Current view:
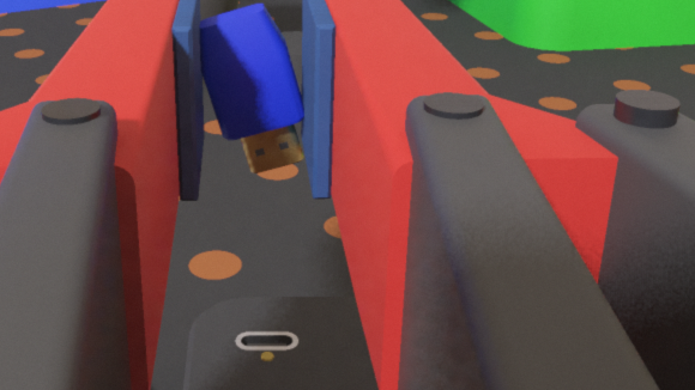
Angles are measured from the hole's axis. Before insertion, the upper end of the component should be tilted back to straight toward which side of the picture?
Right

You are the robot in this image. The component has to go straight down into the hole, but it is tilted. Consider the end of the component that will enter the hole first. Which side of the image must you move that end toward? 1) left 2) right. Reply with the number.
1

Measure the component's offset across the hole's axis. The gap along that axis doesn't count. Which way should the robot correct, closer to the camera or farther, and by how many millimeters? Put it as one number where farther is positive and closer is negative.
+3.4 mm

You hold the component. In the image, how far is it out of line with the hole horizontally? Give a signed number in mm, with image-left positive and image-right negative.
-1.7 mm

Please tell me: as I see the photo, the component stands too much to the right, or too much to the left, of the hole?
Too much to the right

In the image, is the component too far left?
No
